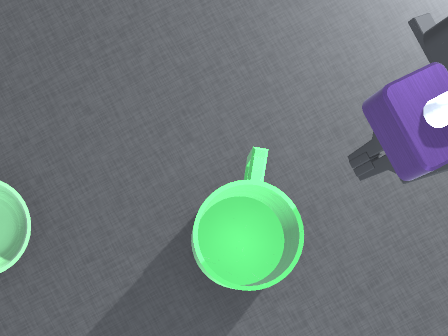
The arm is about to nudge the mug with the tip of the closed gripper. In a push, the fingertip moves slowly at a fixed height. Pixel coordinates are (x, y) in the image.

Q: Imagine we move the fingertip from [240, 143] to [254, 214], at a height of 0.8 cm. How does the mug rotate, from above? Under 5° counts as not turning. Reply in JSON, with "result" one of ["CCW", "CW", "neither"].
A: {"result": "CW"}
